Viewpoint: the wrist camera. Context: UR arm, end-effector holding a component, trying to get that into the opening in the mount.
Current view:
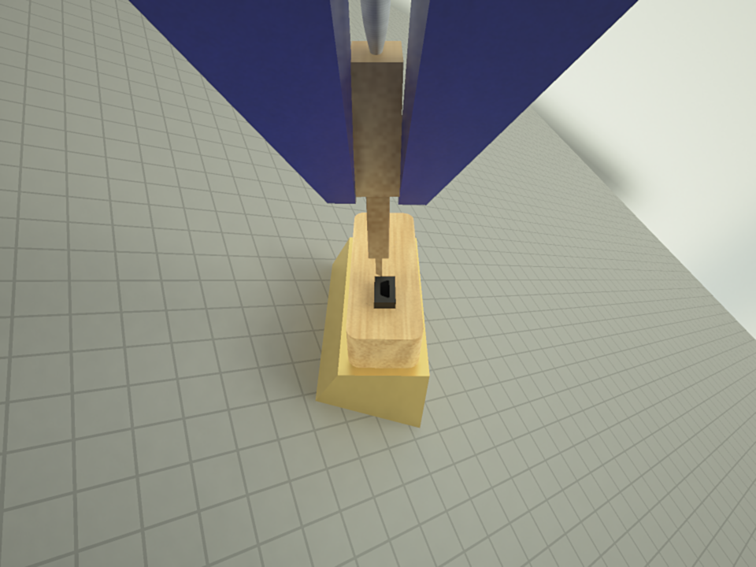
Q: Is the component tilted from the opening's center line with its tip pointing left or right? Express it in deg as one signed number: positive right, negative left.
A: 1
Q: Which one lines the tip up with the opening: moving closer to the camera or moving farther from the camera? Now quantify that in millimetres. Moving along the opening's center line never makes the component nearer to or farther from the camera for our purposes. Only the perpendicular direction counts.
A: Closer, 7.5 mm
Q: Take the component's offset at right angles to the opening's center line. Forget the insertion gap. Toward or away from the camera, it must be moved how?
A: Toward the camera
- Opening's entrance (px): (384, 288)
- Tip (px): (379, 269)
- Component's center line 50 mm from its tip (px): (377, 112)
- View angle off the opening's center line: 44°
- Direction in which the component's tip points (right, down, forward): [0.00, 0.71, 0.71]
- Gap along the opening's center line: 1.2 mm
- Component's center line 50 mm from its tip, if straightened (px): (382, 112)
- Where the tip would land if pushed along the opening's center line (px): (378, 271)
